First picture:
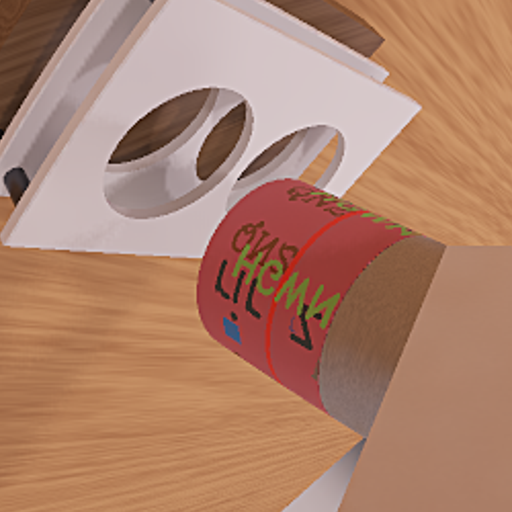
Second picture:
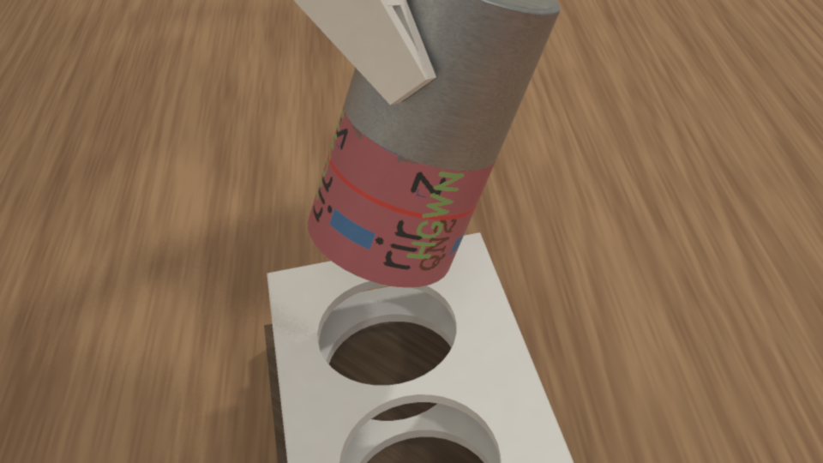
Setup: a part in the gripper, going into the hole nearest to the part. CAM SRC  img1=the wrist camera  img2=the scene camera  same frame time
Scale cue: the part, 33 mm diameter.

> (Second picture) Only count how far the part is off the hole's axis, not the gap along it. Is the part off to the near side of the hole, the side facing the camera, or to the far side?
near
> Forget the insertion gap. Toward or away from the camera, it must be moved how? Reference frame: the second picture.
Away from the camera
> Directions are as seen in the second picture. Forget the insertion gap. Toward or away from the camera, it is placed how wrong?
Too much toward the camera
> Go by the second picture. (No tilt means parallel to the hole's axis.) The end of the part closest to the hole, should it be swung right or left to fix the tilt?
It should be swung right.
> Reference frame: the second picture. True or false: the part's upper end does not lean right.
false
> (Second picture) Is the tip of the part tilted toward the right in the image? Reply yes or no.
no
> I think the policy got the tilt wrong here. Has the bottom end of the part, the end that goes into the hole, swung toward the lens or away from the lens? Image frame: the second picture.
toward
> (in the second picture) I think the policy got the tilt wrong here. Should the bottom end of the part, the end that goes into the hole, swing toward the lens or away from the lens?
away
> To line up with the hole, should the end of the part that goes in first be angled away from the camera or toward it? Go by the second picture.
away
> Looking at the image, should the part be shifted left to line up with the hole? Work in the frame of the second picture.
Yes
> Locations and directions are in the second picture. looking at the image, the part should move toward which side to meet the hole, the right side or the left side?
the left side
